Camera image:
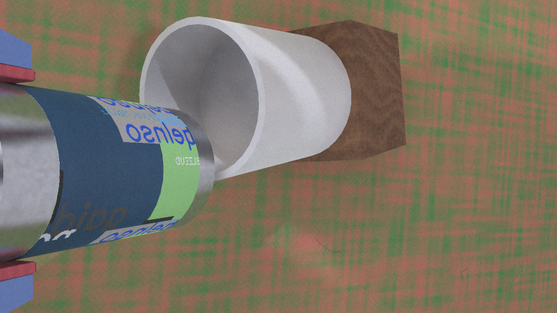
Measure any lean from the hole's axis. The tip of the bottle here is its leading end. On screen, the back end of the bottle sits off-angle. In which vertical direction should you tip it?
Down
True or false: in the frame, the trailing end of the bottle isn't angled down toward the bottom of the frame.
True
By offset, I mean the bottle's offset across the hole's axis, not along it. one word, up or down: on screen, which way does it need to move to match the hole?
up
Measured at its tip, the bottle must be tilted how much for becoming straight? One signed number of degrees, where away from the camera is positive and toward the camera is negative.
-7.0°
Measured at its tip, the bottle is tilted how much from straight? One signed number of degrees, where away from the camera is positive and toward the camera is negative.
+7.0°
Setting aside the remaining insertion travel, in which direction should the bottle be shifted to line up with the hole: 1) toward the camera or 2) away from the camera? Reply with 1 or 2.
1
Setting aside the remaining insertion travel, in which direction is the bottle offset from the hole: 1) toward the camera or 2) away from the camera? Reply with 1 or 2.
2
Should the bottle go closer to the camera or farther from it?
Closer
